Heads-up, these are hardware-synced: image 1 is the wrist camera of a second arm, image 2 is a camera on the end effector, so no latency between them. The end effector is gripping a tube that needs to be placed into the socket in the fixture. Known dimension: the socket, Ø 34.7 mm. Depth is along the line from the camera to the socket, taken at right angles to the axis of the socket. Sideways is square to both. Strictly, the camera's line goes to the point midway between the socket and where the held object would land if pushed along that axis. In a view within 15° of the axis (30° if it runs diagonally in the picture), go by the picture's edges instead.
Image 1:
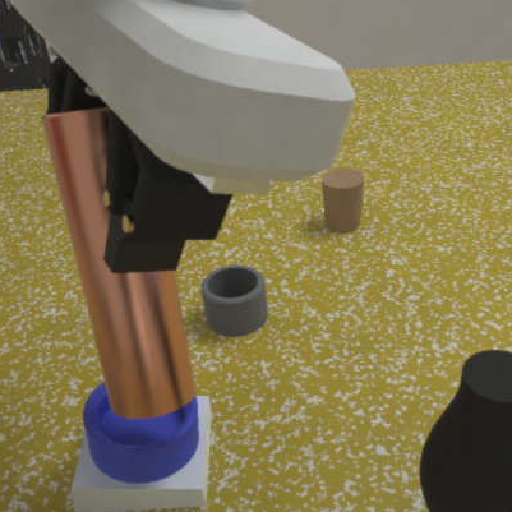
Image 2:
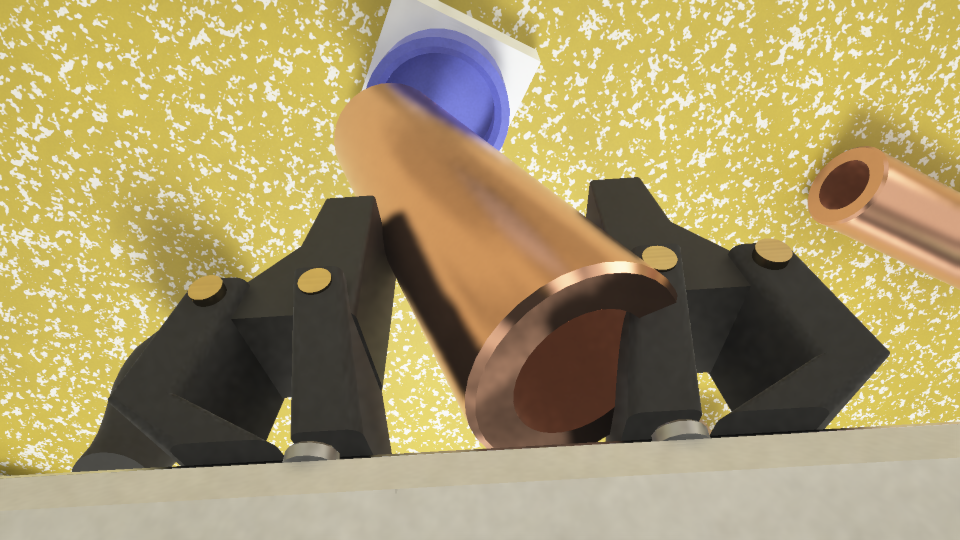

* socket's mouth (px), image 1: (141, 407)
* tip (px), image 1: (153, 397)
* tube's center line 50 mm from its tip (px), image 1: (125, 264)
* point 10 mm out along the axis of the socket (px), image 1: (138, 389)
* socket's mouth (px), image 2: (437, 116)
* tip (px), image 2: (391, 141)
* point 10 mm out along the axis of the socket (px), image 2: (435, 125)
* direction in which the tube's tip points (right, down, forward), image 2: [-0.37, -0.49, 0.79]
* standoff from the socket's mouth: 16.0 mm
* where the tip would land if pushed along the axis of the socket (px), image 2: (398, 124)
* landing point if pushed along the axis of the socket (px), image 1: (156, 426)
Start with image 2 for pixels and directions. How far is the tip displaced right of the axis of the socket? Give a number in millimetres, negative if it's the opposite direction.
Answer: -10.1
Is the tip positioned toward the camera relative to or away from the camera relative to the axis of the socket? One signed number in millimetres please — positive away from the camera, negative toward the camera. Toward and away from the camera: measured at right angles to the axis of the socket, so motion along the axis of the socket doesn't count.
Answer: +6.4
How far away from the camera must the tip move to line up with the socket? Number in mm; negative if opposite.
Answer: -6.4
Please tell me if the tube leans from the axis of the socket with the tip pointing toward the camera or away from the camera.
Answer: away
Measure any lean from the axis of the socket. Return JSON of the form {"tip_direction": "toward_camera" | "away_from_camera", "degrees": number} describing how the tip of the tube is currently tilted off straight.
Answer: {"tip_direction": "away_from_camera", "degrees": 8}
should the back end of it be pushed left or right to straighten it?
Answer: left
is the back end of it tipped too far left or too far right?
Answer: right
